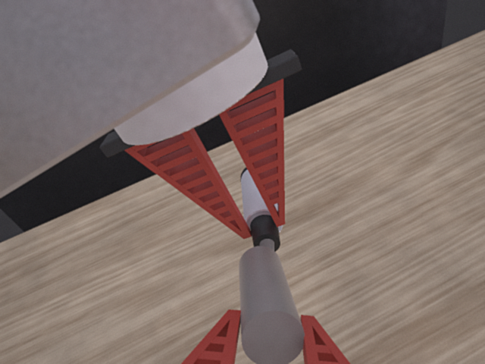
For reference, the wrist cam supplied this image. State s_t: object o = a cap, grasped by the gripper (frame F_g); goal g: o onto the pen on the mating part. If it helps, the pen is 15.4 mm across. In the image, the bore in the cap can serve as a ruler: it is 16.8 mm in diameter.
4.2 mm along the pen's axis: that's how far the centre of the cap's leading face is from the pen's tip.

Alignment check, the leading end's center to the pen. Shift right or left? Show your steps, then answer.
Leading end at (259, 265), pen at (269, 258)
Gap along the axis ≈ 4.2 mm
Pushed straight on, it lands at (259, 259)
Its miss has a component of 10.1 px left
Scale that way ≈ 2.07 px/mm
Offset = 10.1 / 2.07 = 4.9 mm
Answer: right

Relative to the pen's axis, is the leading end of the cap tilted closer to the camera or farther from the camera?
farther

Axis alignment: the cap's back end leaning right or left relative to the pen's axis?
right
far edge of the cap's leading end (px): (262, 284)
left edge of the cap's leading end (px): (239, 268)
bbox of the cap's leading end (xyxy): [238, 245, 280, 285]
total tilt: 20°
